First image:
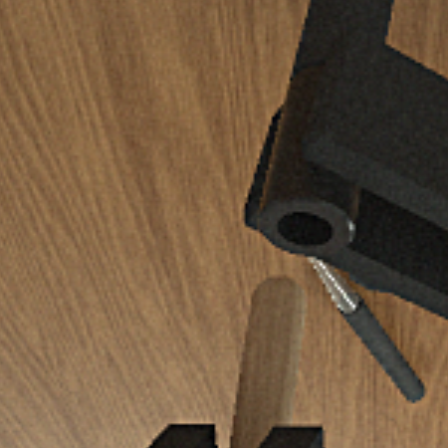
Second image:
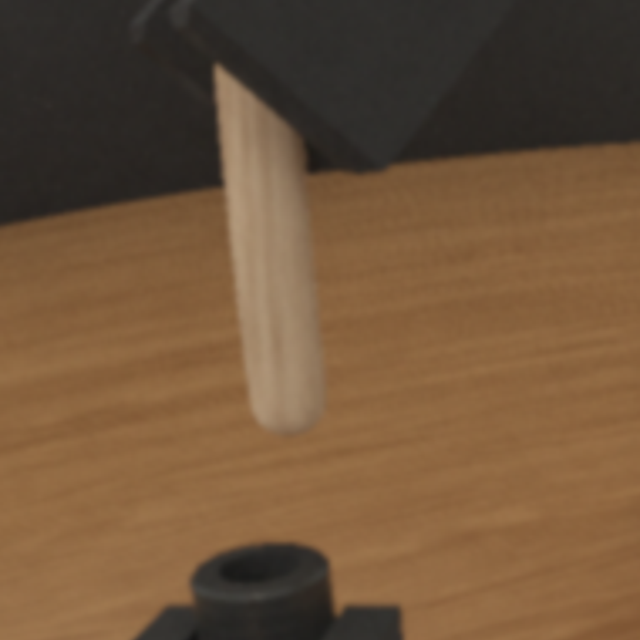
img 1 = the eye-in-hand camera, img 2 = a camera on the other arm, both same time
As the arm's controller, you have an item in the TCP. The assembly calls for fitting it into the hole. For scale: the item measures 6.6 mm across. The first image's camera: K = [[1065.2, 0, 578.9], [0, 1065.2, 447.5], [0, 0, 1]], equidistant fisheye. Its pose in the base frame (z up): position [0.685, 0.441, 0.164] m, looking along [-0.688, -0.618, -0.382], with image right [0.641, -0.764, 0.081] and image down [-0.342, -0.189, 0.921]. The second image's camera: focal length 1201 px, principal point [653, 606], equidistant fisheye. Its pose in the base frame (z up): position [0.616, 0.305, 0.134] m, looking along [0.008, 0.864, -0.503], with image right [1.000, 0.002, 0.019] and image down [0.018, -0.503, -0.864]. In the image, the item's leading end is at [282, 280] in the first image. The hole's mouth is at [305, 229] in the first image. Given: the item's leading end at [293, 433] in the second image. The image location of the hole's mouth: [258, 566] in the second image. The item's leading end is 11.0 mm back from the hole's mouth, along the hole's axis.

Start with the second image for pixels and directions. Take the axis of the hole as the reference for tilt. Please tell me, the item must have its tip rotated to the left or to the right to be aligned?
To the left.

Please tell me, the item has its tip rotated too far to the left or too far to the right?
Too far to the right.

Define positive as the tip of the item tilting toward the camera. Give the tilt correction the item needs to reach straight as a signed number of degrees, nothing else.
2

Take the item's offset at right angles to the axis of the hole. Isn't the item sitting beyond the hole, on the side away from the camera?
Yes

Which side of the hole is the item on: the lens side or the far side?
the far side
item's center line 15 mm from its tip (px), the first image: [266, 394]
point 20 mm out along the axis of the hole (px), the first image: [281, 366]
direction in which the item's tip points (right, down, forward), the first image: [0.00, -0.92, 0.39]
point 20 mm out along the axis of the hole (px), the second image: [233, 340]
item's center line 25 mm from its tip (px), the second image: [262, 140]
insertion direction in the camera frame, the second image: [0.00, 0.91, 0.41]
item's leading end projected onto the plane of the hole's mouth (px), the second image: [306, 553]
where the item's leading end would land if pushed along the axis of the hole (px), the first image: [296, 207]

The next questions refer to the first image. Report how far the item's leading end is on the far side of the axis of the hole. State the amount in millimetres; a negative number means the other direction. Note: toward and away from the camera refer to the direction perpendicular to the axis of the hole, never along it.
-4

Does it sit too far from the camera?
No.
